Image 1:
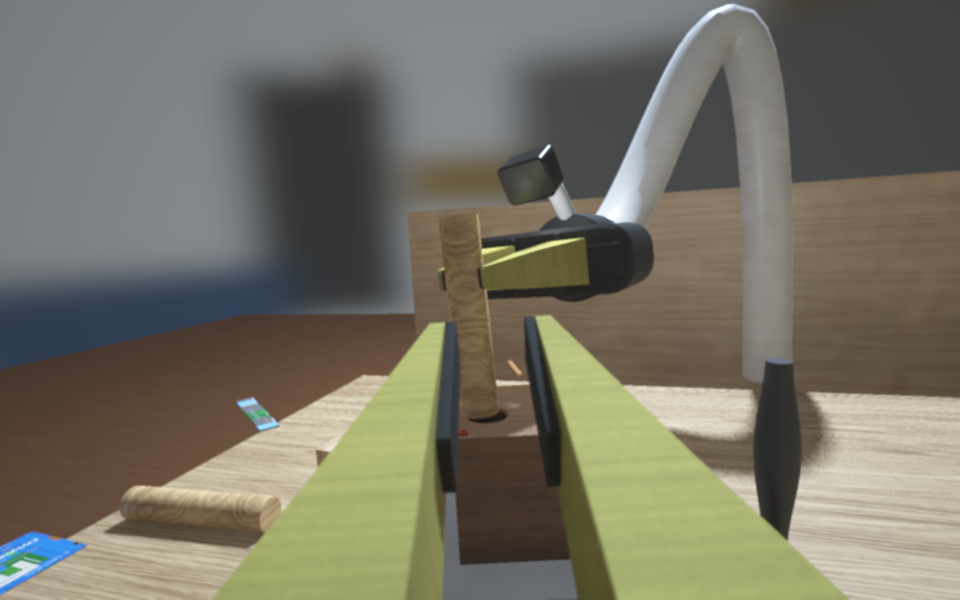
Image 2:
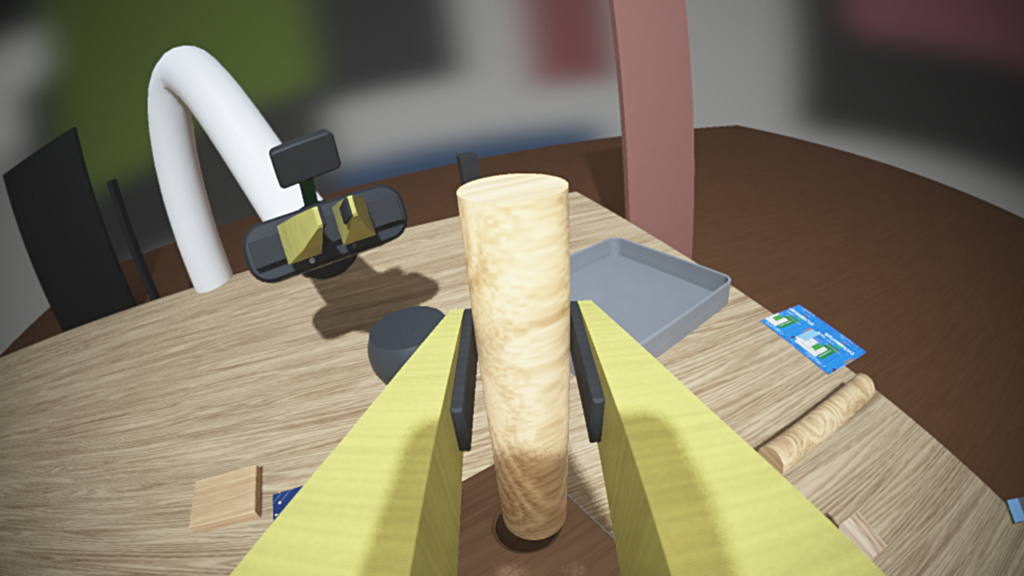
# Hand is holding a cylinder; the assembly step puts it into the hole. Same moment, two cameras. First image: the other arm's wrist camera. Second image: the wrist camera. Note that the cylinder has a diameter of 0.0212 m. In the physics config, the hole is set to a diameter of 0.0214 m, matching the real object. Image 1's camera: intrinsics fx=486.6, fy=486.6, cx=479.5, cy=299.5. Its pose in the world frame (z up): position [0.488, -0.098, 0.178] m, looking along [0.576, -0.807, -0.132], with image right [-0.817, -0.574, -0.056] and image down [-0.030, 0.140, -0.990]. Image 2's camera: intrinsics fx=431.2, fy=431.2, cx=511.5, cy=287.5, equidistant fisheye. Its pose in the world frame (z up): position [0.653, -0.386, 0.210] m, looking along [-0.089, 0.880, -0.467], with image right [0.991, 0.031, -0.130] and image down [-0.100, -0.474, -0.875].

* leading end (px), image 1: [480, 411]
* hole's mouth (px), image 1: [487, 415]
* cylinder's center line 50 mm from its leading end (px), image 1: [470, 322]
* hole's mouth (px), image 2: [526, 523]
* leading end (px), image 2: [534, 513]
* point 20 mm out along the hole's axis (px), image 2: [519, 490]
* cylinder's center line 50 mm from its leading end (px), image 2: [527, 409]
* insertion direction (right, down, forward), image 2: [0.13, 0.87, 0.47]
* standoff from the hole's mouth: 2.1 mm
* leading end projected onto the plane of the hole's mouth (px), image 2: [535, 516]
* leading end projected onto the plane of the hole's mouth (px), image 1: [480, 415]
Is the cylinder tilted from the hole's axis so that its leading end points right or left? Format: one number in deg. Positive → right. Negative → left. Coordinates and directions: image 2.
-3
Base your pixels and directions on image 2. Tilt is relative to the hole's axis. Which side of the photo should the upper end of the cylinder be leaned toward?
The left.
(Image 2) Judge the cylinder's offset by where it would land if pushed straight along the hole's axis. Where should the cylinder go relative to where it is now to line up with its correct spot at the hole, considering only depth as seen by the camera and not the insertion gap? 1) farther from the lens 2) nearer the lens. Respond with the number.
2
